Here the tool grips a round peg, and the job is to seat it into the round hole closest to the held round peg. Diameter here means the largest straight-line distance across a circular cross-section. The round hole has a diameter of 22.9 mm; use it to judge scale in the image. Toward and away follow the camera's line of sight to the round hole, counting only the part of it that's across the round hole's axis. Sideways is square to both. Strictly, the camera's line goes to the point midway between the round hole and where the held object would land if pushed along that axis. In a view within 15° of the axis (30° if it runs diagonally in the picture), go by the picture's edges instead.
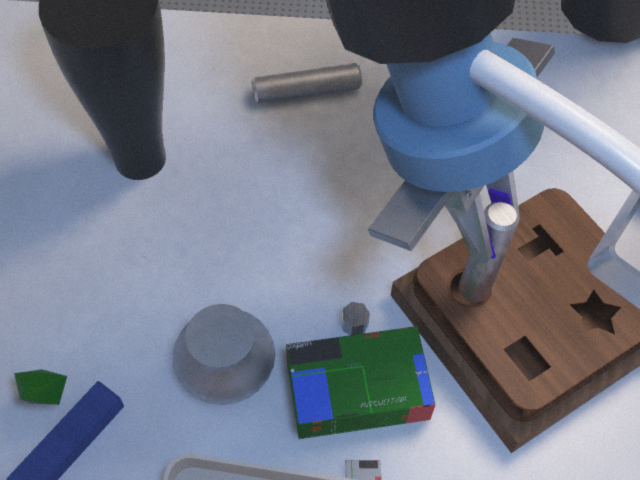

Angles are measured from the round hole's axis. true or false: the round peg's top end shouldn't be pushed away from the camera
true
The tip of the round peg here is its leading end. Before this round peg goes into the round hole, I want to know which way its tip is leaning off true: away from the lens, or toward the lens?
Toward the lens
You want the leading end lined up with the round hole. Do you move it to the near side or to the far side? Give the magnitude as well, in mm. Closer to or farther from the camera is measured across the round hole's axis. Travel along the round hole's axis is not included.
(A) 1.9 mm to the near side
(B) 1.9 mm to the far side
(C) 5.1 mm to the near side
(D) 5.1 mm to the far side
B
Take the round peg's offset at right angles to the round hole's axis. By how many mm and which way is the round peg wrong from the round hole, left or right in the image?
2.8 mm right
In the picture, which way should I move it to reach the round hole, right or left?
left
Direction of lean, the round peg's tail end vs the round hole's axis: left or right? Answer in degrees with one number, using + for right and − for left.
1
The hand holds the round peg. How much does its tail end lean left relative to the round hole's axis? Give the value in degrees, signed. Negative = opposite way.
-1
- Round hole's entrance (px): (469, 287)
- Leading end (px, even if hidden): (473, 290)
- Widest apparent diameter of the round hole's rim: 39 px
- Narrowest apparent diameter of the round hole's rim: 33 px
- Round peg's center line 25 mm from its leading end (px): (482, 267)
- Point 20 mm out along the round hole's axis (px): (474, 271)
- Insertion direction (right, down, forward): [-0.01, 0.50, 0.86]
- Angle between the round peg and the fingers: 23 degrees
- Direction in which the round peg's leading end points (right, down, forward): [-0.05, 0.55, 0.83]
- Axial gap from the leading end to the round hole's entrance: 1.9 mm
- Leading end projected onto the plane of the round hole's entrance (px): (473, 291)
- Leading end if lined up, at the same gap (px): (469, 285)
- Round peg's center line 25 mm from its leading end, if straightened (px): (480, 270)
